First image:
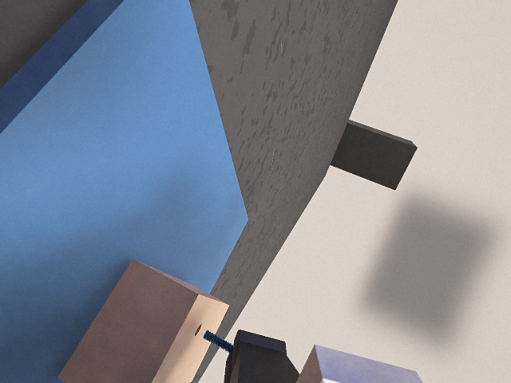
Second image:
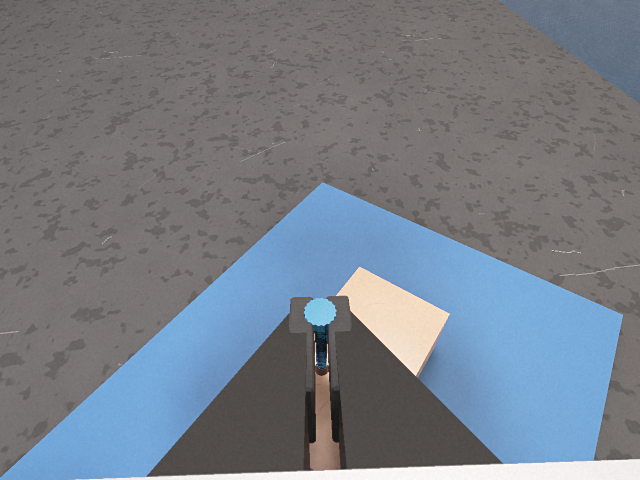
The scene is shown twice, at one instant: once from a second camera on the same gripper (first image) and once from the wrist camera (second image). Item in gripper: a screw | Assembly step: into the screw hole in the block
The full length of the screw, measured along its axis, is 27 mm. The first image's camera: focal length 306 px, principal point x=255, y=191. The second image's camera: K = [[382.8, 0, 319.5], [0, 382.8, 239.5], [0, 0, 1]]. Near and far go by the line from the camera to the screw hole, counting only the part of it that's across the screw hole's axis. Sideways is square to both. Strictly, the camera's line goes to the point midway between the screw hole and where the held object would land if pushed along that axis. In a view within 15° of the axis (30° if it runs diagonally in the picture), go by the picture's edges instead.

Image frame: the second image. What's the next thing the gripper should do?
It's lined up and straight, so slide it straight in.
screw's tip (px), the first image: x=205, y=333
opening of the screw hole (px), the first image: x=198, y=329
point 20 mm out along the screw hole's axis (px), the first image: x=254, y=362
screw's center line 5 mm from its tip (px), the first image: x=218, y=341
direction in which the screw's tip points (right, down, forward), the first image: [-0.90, -0.38, 0.23]
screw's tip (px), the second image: x=321, y=364
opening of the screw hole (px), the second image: x=321, y=368
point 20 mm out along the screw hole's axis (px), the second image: x=321, y=333
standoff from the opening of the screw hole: 0.0026 m
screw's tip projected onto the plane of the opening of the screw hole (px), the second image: x=321, y=368
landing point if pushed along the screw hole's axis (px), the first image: x=198, y=329
